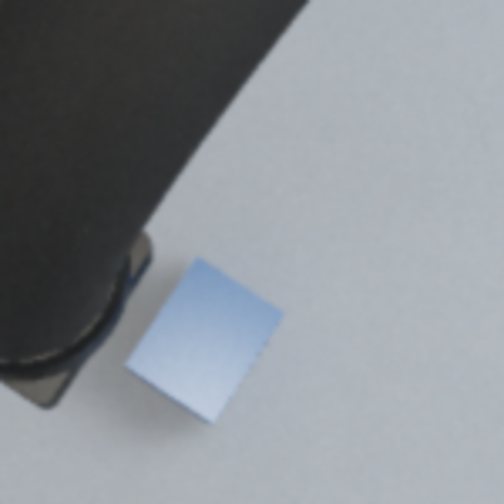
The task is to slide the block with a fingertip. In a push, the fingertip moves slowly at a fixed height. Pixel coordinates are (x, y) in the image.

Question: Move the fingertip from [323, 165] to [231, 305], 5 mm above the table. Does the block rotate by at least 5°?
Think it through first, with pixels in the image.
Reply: In the image, it goes mostly down.
The center of mass is at [204, 341].
The push's line passes through the center of mass.
Pushing down, through the center of mass, slides it with almost no turn.
Answer: No
